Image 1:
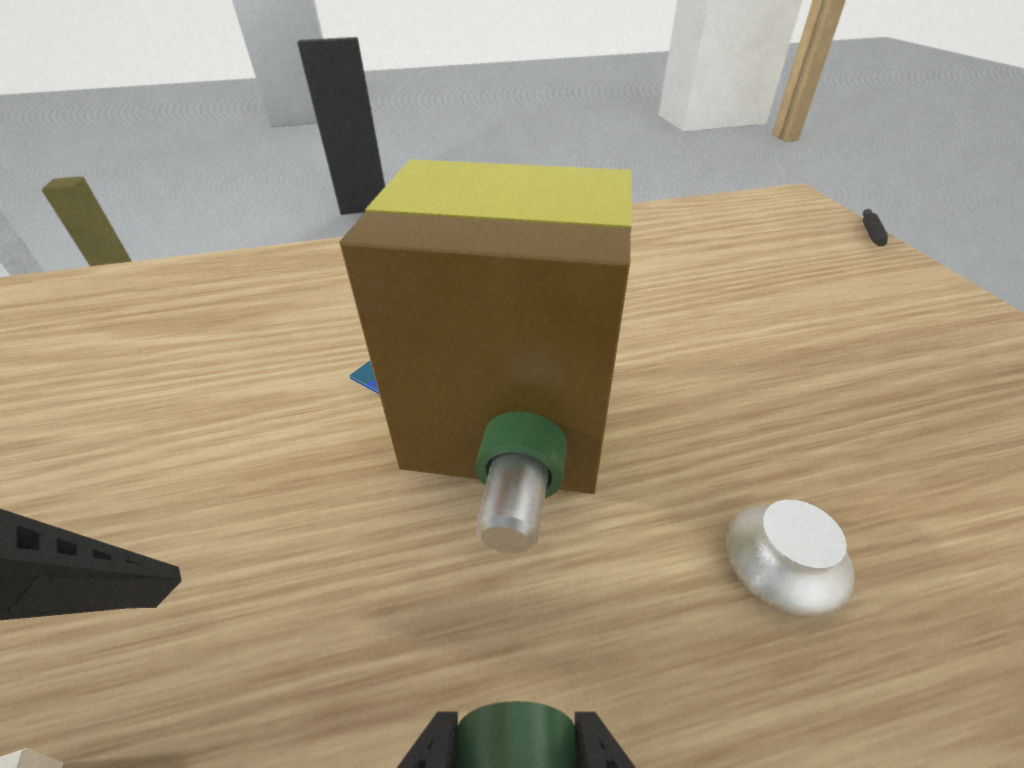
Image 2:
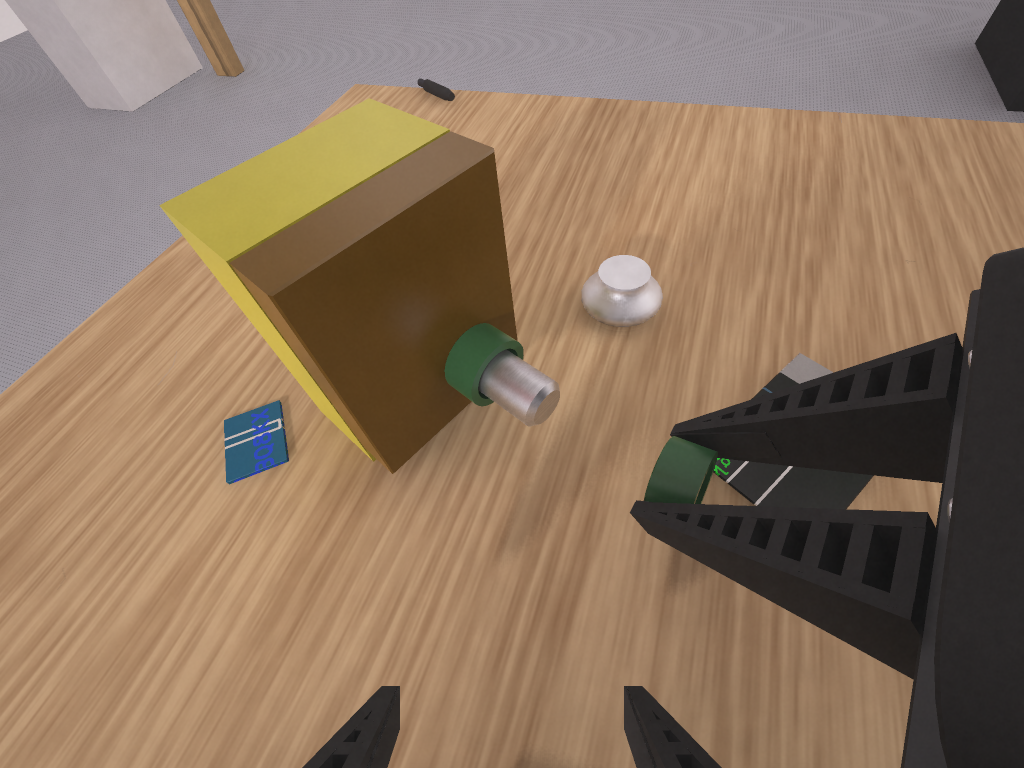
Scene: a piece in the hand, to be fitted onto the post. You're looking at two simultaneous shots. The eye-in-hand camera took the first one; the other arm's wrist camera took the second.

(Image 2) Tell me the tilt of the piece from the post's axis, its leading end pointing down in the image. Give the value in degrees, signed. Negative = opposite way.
12

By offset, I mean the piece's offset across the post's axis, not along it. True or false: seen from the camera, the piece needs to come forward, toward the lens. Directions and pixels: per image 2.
True

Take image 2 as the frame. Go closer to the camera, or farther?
Closer.

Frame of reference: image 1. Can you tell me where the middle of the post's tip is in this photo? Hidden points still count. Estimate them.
x=505, y=540

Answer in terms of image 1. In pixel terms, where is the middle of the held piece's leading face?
x=516, y=728

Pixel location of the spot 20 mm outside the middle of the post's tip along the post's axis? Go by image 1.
x=490, y=617

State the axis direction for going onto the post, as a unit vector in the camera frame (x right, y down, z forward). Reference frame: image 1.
[0.16, -0.66, 0.73]

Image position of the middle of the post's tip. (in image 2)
x=547, y=407

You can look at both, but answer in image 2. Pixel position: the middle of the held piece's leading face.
x=659, y=474

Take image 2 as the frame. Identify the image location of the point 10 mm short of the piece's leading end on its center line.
x=691, y=487

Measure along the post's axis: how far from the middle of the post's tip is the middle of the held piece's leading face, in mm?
37.8 mm

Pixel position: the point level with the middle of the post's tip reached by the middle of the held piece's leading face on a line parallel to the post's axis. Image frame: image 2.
x=564, y=410

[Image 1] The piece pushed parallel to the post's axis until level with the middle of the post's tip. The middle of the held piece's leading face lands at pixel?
x=538, y=569
